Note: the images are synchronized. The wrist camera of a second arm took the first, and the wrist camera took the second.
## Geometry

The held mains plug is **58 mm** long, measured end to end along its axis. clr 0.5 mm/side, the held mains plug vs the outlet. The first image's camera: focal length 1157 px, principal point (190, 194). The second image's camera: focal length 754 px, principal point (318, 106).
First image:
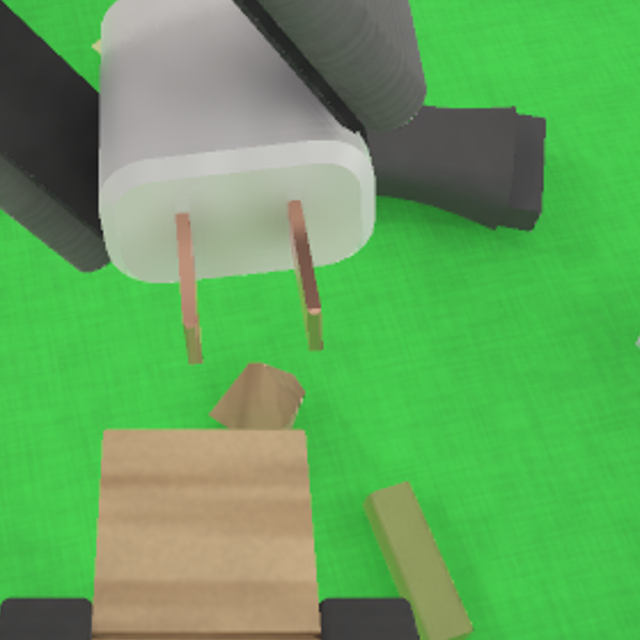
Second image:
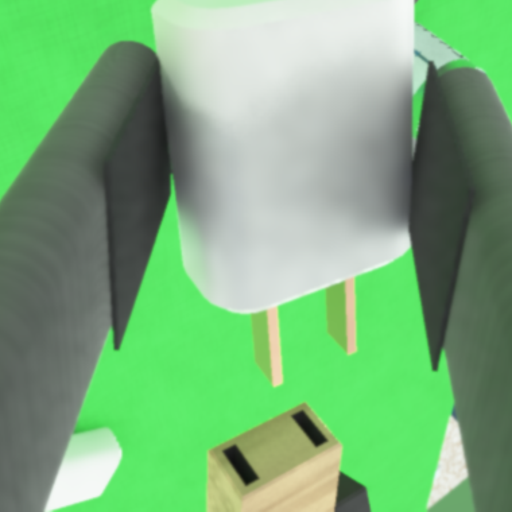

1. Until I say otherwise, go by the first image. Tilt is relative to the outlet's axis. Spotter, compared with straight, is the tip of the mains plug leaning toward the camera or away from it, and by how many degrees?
Toward the camera, 7.2°

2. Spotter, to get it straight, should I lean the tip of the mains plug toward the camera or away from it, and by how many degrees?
Away from the camera, 7.2°

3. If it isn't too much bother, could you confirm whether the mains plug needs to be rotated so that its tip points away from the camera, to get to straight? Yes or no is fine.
Yes

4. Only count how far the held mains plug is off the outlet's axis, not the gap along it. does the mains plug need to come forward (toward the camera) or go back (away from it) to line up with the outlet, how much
forward, 1.5 mm

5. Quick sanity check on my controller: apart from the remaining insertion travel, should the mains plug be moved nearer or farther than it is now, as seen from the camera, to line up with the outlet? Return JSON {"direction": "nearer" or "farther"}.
{"direction": "nearer"}

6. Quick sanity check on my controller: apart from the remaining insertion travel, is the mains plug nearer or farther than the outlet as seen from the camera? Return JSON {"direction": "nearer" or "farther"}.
{"direction": "farther"}

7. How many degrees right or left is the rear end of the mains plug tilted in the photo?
3.3° left.

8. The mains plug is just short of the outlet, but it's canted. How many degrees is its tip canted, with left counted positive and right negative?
-3.3°

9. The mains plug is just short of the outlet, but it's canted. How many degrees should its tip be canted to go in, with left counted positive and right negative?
+3.3°

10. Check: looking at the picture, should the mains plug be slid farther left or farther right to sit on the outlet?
Farther left

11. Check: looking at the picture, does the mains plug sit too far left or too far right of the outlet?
Too far right

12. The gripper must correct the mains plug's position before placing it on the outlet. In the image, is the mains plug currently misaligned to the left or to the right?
To the right
